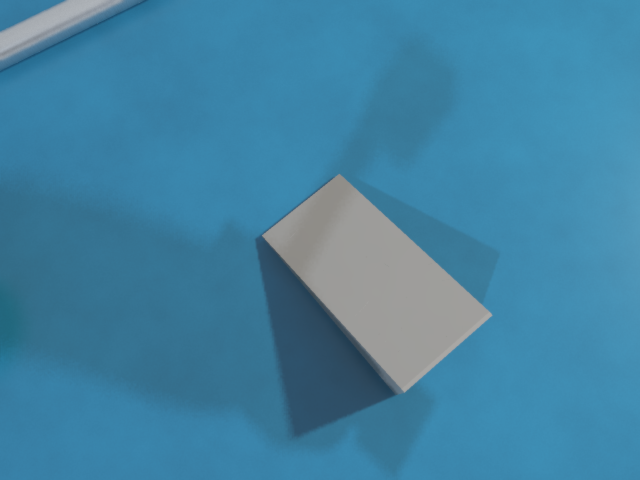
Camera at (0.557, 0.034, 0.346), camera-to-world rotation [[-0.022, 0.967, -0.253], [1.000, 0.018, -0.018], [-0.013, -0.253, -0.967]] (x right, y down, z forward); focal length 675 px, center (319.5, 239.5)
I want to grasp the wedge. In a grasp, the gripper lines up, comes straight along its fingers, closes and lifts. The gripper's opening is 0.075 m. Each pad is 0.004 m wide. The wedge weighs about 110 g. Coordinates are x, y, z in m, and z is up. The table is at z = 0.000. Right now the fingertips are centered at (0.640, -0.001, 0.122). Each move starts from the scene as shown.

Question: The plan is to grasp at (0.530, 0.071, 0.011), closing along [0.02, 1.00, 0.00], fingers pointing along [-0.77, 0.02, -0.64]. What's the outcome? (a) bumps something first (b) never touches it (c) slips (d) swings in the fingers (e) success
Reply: c

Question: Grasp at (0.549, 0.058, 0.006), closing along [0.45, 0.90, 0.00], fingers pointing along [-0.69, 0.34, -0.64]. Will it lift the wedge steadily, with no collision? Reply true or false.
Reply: false
